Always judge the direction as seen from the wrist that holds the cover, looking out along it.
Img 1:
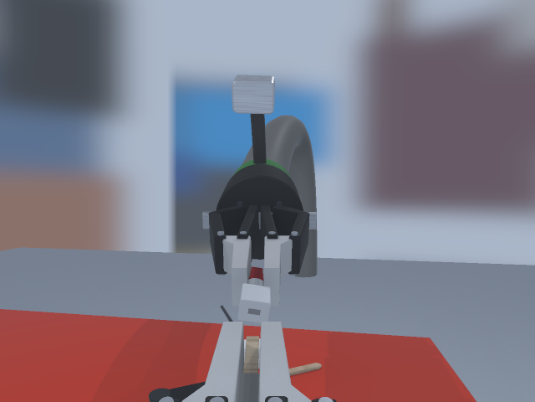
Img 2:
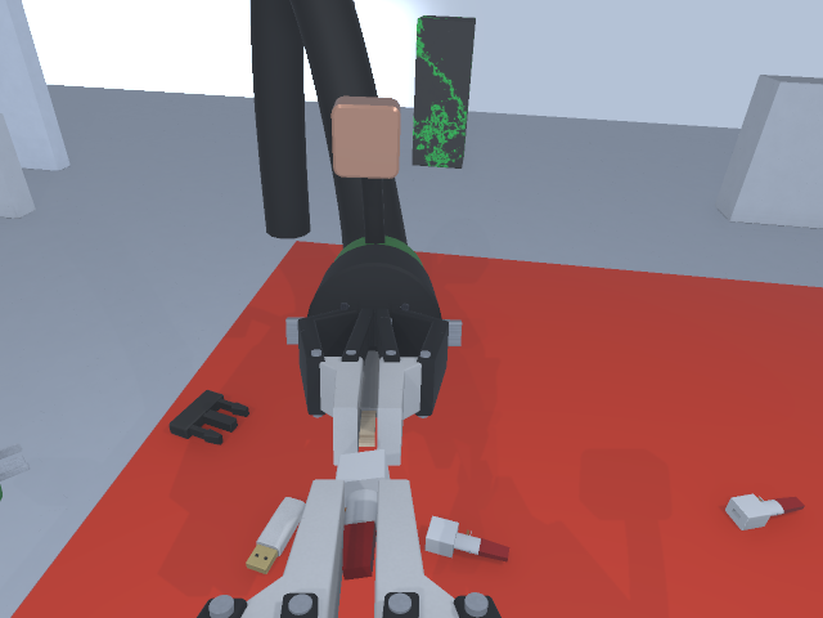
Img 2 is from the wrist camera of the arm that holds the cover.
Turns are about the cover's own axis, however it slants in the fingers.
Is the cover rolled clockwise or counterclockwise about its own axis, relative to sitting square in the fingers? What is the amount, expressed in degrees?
Counterclockwise, 9°
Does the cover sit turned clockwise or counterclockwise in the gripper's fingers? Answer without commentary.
Counterclockwise
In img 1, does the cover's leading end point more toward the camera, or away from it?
Toward
